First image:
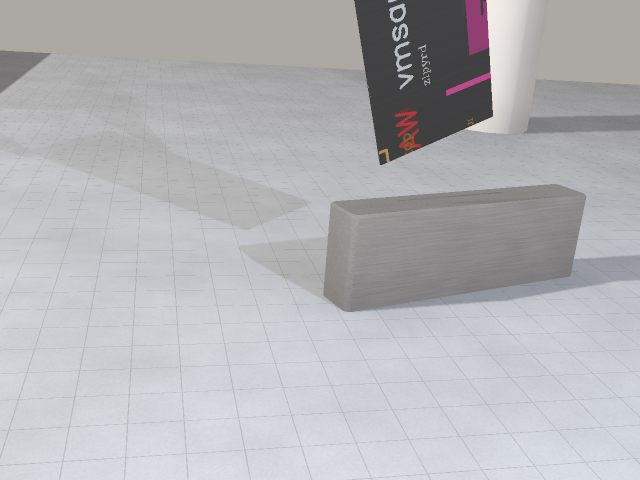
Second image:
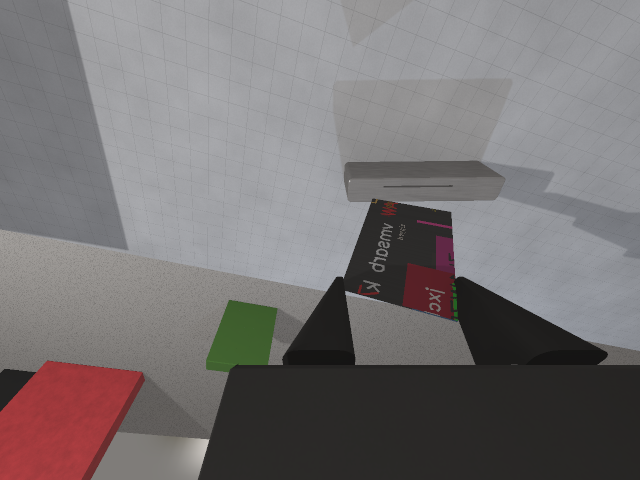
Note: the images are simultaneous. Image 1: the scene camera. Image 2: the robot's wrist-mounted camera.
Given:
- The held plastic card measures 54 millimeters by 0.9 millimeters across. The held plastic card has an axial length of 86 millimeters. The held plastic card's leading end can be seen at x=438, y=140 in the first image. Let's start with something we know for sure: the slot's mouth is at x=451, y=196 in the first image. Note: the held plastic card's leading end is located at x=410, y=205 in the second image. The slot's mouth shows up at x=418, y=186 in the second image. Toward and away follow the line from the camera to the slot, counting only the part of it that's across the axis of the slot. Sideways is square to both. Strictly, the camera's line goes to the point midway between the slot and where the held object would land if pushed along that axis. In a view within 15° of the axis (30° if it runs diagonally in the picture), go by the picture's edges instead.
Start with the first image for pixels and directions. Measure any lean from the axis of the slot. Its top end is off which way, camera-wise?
Toward the camera.

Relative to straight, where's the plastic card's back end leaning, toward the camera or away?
It's leaning toward the camera.

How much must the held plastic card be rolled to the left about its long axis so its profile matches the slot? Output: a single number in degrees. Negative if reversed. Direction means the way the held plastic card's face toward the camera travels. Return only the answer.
-1

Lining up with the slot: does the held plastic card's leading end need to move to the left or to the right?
right

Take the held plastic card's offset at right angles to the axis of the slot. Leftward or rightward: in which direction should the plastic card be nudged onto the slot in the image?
Rightward

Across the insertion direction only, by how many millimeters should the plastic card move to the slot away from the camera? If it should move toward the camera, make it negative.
+11 mm

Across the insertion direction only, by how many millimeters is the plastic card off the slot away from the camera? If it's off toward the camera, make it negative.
-11 mm

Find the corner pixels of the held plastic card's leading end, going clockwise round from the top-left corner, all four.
x=382, y=163, x=488, y=117, x=490, y=117, x=384, y=164

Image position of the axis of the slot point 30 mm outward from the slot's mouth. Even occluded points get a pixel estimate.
x=460, y=124

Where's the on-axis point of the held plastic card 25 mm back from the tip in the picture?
x=431, y=80

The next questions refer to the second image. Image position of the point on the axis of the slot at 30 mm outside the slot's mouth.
x=432, y=204

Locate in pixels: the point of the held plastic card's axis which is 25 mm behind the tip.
x=407, y=226

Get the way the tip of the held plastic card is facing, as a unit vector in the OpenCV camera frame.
[0.34, -0.64, 0.69]

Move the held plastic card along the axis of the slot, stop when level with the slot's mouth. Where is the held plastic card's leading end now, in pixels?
x=400, y=190

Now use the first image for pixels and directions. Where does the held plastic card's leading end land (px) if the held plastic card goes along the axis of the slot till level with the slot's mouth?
x=430, y=200

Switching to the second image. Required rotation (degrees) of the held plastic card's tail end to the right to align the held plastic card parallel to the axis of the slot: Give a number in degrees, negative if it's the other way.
+19

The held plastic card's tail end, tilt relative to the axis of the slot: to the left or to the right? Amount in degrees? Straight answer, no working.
19° left
